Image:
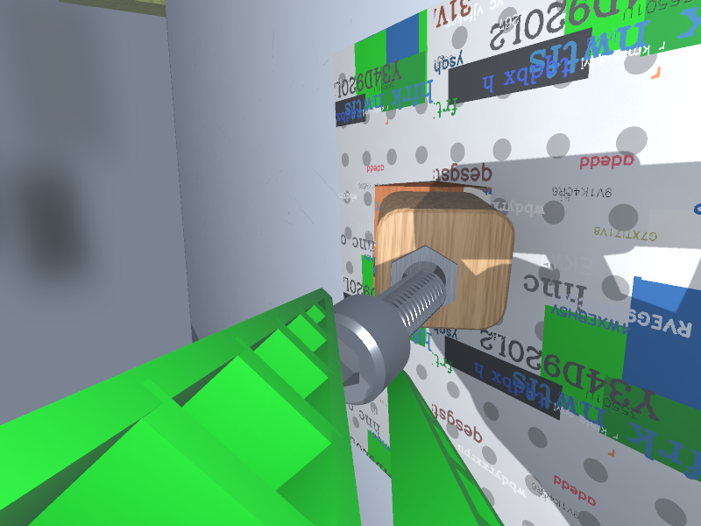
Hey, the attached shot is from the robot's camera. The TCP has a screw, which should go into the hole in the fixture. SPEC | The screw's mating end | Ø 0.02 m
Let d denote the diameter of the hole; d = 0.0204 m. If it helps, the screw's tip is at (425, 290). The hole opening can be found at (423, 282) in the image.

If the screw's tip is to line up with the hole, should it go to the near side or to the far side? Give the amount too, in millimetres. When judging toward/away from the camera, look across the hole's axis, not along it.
0 mm

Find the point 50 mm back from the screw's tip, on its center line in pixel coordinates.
(367, 337)

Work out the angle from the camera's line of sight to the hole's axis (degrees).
20°

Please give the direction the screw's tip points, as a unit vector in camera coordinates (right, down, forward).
[0.54, -0.27, 0.80]

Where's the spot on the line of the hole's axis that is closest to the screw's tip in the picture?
(425, 290)

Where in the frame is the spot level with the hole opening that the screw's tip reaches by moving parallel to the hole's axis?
(423, 281)
